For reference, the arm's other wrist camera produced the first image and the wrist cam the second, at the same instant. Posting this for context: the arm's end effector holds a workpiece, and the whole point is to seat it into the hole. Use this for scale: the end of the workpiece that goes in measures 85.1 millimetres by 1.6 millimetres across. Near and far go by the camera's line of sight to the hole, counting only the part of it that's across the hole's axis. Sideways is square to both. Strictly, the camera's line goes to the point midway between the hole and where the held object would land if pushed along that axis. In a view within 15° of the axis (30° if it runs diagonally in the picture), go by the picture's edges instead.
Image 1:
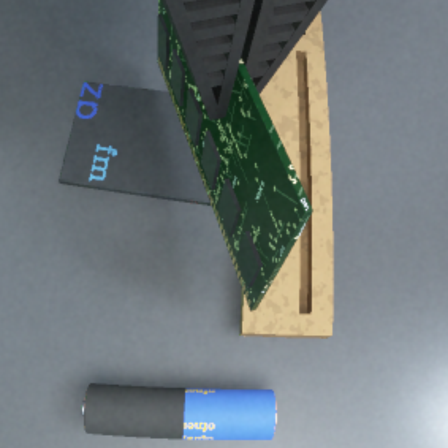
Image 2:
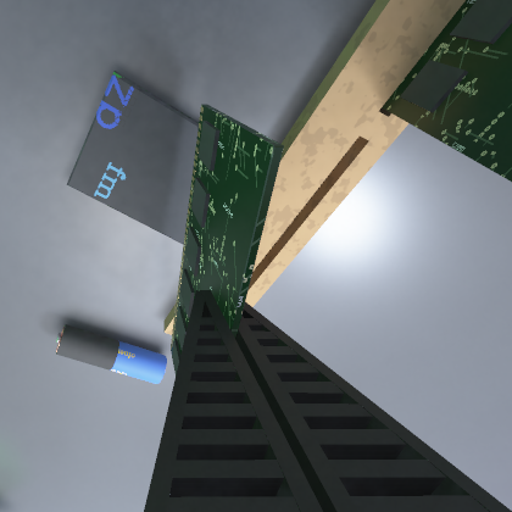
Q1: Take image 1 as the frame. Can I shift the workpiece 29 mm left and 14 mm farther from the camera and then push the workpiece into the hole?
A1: Not yet. That move goes the wrong way. Swing the workpiece's back end 8° closer to the camera, pivoting on its leading end. Roll it 21° clockwise, as seen from its back end. Move the workpiece 29 mm right and 14 mm farther from the camera. Then slide it straight in.
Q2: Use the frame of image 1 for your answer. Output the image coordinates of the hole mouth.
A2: (305, 170)
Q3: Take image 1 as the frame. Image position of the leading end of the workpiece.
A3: (201, 172)
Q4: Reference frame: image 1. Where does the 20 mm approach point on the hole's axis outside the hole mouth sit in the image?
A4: (319, 142)
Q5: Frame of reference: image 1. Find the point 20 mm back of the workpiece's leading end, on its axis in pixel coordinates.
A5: (207, 133)
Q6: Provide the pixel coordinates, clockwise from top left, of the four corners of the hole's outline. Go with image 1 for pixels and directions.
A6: (296, 51), (306, 51), (311, 313), (299, 313)
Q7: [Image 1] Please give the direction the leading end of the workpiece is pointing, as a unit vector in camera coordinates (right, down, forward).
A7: [0.00, 0.56, 0.83]
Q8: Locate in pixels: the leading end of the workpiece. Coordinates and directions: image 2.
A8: (185, 249)
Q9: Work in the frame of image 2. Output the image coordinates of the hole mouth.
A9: (269, 257)
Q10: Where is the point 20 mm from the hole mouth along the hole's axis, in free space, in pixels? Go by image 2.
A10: (283, 290)
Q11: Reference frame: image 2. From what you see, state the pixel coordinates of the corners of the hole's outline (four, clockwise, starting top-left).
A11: (358, 136), (368, 141), (210, 337), (203, 334)
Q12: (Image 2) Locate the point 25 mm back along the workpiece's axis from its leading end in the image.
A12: (198, 285)
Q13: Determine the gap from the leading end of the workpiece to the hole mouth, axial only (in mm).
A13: 8 mm
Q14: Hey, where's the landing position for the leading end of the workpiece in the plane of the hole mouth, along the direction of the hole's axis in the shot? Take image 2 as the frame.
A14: (183, 237)
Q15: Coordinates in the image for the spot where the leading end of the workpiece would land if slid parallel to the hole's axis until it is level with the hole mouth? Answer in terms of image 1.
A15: (201, 182)
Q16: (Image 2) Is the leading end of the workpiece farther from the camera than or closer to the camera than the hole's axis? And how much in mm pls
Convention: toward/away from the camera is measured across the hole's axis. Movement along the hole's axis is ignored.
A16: Closer, 18 mm
